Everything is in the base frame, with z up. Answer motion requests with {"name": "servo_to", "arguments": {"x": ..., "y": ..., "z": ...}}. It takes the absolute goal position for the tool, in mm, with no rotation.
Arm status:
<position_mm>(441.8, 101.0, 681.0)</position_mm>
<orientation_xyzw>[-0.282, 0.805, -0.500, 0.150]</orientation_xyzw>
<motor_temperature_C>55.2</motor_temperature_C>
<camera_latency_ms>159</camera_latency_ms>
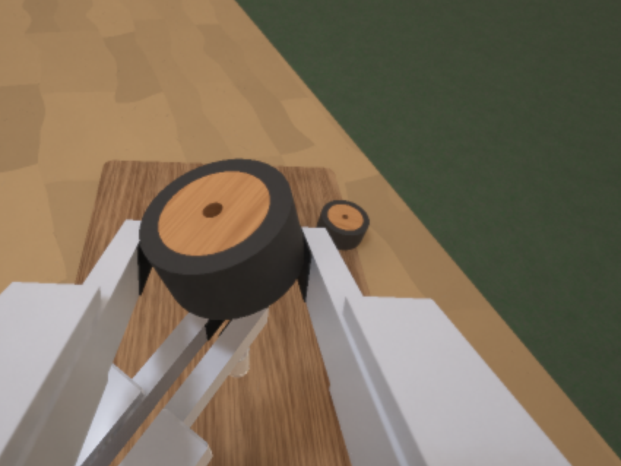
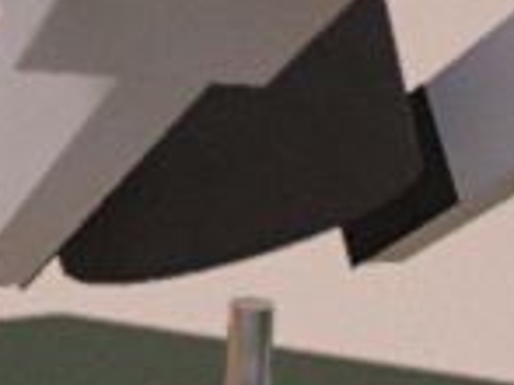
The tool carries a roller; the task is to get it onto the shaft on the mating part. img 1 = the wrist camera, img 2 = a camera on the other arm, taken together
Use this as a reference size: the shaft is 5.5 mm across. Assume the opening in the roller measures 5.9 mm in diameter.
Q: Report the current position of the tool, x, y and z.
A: (441.8, 101.0, 681.0)

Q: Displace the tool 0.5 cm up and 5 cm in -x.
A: {"name": "servo_to", "arguments": {"x": 391.8, "y": 101.0, "z": 686.0}}
